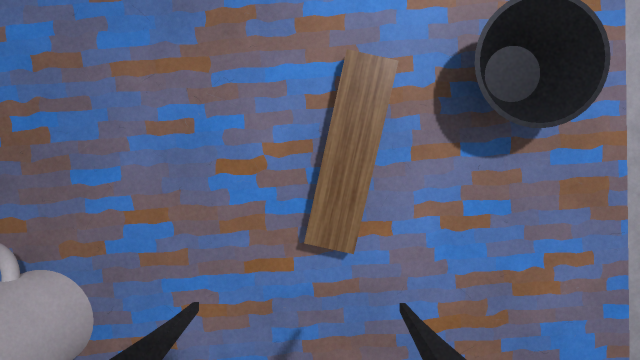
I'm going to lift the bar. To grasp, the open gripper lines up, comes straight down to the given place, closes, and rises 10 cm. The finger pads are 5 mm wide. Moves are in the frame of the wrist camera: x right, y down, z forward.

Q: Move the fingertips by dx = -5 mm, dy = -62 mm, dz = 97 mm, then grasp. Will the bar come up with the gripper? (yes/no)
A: no

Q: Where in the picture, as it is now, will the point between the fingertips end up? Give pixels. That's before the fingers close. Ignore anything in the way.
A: [302, 173]

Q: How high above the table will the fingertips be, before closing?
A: 8 mm

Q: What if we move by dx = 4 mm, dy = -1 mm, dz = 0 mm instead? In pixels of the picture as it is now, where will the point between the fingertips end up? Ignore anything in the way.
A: [308, 303]

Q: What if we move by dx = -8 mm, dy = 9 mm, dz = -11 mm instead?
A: [278, 338]

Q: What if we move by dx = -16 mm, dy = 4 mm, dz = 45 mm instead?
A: [278, 280]

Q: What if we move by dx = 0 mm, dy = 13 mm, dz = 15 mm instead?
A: [301, 319]

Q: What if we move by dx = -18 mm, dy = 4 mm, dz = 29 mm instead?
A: [270, 291]

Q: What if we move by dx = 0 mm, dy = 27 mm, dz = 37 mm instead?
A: [303, 325]

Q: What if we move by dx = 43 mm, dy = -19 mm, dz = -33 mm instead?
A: [421, 293]
